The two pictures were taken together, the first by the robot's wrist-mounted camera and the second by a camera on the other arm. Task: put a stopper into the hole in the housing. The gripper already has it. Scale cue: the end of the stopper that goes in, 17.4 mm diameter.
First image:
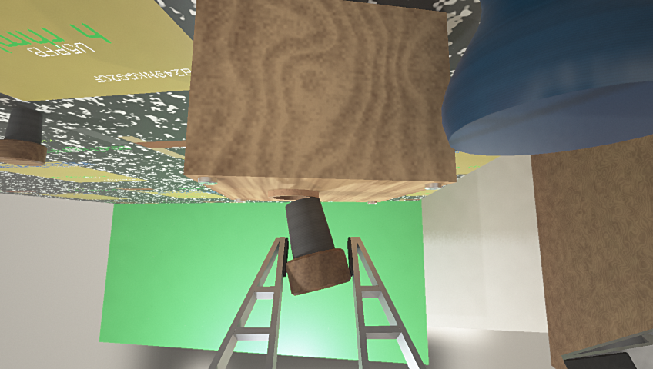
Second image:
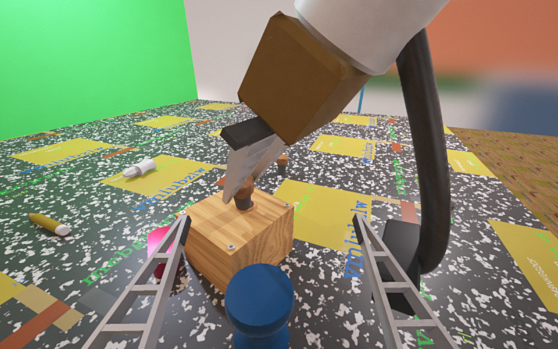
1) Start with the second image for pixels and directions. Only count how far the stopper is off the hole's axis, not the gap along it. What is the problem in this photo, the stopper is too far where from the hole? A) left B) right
A
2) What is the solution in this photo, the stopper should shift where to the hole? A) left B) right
B
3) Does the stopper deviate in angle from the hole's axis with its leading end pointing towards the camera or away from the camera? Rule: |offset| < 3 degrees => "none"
Away
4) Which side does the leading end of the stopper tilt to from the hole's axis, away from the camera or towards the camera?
Away
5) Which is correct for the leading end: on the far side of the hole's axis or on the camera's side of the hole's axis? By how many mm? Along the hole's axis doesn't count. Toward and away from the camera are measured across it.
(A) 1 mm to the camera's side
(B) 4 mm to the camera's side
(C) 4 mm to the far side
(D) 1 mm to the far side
B
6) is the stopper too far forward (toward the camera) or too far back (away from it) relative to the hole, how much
too far forward, 4 mm
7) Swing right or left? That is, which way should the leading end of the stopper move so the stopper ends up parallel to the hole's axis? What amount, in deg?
Left, 2 degrees
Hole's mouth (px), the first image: (293, 198)
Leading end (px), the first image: (302, 203)
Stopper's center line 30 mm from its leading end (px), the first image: (318, 274)
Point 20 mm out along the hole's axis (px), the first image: (292, 244)
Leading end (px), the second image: (243, 204)
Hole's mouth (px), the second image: (245, 204)
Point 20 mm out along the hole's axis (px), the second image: (243, 187)
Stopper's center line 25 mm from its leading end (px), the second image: (241, 187)
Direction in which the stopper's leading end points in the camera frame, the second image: [-0.03, 0.71, 0.70]
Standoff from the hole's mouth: 2 mm
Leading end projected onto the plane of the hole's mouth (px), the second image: (243, 206)
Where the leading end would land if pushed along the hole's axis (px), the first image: (302, 197)
